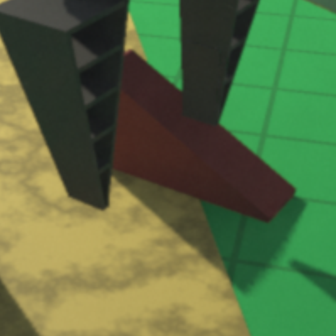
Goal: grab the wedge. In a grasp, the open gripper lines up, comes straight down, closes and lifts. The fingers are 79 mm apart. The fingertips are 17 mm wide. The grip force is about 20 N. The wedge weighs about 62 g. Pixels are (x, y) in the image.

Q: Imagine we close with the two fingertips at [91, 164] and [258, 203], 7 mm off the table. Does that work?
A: No.
